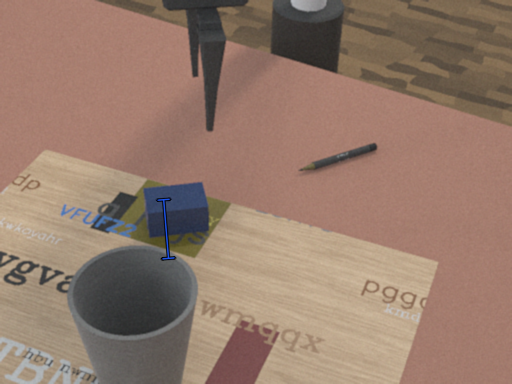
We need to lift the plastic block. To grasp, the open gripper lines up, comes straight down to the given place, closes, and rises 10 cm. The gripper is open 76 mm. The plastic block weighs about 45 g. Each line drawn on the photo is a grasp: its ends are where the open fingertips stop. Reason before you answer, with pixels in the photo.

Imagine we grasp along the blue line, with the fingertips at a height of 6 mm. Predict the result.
Open fingertips: [163, 199] and [168, 258]
Way in: clear.
The fingers overlap it by 22 mm from their tips.
Width at the pads: 35 mm
Once gripped, the pads press on it about 10° from head-on.
Weight: about 45 g
Center of mass: [176, 209], 10 mm horizontally from the middle of where it's gripped
The pads can hold that.
Answer: It's held firmly, and lifts cleanly.
